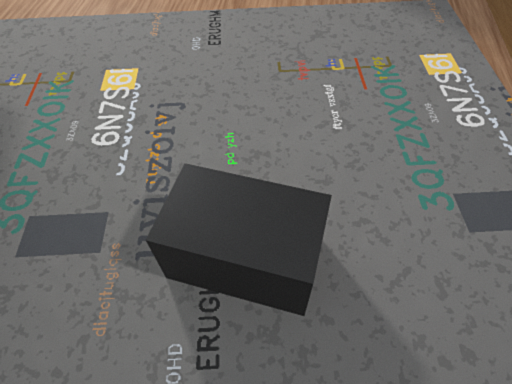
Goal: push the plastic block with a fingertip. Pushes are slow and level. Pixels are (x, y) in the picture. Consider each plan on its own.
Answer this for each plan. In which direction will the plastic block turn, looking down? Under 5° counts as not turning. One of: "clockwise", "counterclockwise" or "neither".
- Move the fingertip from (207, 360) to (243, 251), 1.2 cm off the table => neither
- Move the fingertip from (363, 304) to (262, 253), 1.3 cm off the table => neither
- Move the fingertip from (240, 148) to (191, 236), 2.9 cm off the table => counterclockwise
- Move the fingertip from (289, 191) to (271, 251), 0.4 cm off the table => clockwise
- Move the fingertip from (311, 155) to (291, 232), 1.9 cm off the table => clockwise
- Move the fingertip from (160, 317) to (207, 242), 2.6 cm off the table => clockwise
